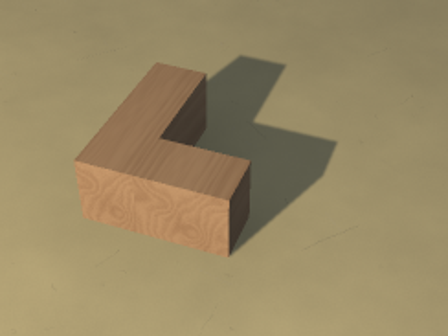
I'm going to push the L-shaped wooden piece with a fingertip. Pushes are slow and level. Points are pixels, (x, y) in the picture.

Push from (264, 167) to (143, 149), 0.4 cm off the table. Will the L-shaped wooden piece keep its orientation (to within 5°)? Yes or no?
No
